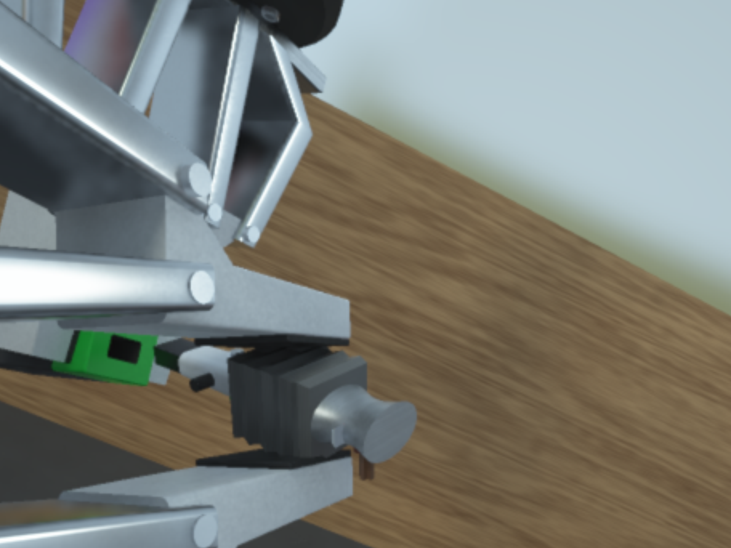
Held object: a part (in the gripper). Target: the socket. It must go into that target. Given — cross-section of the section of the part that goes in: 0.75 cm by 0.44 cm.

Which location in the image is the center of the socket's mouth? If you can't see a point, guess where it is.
(124,349)
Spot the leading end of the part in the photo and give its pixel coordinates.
(168,350)
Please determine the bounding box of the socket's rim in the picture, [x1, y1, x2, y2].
[106, 333, 142, 365]
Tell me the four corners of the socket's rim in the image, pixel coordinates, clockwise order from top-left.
(111,333), (142,342), (137,365), (106,357)
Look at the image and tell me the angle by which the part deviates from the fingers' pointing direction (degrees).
82.2
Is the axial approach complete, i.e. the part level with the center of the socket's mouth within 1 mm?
No
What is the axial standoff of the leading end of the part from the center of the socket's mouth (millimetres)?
11
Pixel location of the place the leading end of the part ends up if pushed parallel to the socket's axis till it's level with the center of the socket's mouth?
(133,348)
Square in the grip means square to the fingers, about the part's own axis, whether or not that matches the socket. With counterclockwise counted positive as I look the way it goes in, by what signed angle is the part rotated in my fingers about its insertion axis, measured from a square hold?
17.7°
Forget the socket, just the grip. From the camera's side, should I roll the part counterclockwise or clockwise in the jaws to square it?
clockwise
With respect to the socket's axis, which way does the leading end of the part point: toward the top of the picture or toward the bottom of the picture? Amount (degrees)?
10.7 deg up
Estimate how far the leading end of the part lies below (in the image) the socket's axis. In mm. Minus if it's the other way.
-1
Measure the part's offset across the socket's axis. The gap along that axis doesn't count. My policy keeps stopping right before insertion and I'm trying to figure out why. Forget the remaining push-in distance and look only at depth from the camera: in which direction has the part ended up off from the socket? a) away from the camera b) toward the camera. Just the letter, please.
a
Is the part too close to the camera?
No.
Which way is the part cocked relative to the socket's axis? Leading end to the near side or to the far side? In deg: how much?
5.1 deg to the far side
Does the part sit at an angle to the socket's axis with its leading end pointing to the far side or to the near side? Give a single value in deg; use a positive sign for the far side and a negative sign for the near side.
5.1
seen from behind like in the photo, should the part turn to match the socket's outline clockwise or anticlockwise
clockwise
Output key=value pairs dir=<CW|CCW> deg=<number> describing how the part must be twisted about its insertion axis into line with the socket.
dir=CW deg=29.7
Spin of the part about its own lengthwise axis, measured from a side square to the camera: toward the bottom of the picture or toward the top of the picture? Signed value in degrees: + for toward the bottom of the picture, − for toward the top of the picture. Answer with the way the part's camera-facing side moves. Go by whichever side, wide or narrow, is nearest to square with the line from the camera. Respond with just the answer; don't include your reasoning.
33.3
